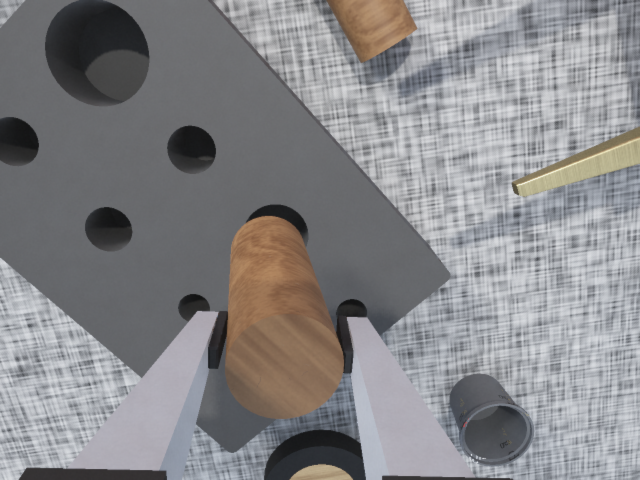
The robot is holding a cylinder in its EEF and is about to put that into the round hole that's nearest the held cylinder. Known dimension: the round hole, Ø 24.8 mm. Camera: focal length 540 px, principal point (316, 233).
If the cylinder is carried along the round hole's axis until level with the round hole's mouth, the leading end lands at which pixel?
(271, 230)
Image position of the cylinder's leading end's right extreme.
(304, 254)
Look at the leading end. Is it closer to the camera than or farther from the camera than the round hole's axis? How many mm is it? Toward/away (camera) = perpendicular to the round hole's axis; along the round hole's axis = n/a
2.1 mm closer
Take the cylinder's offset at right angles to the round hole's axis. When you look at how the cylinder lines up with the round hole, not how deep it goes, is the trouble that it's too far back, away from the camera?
No
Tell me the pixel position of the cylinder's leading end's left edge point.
(231, 248)
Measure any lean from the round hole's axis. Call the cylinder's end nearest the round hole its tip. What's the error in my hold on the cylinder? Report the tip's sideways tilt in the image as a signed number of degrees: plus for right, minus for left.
-5°
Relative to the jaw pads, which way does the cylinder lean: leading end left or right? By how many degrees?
5° left
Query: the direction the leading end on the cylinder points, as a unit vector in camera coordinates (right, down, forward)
[-0.13, -0.30, 0.94]
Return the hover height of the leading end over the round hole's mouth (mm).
24.9
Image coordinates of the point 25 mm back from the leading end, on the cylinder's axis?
(272, 279)
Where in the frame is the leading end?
(268, 251)
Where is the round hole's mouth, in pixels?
(275, 236)
